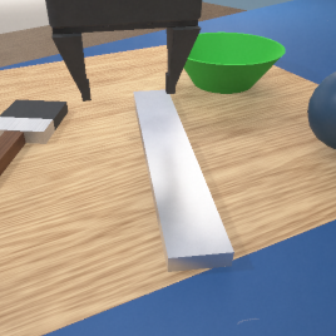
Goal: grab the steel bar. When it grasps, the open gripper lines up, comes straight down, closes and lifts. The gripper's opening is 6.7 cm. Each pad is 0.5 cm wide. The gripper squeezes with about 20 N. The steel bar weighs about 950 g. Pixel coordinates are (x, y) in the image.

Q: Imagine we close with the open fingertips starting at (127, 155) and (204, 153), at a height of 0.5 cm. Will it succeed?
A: Yes
